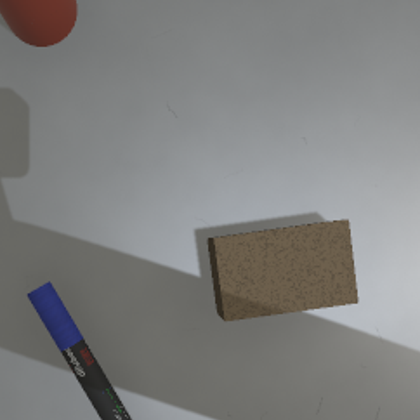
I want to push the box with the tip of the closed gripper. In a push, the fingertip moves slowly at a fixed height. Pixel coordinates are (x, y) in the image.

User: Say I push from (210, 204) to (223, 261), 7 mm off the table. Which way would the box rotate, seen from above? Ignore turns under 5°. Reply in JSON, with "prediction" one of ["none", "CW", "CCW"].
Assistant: {"prediction": "CCW"}
